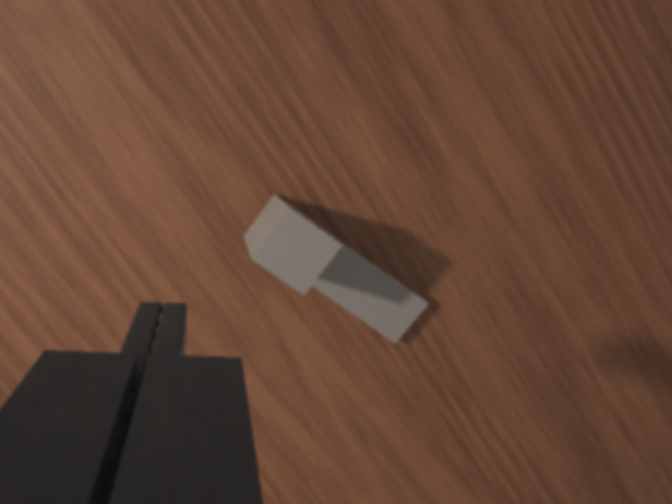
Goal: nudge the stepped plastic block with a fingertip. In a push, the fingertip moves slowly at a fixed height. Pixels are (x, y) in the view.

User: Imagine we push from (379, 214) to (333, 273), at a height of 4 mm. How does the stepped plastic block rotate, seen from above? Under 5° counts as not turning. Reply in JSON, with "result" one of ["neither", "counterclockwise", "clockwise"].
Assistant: {"result": "clockwise"}
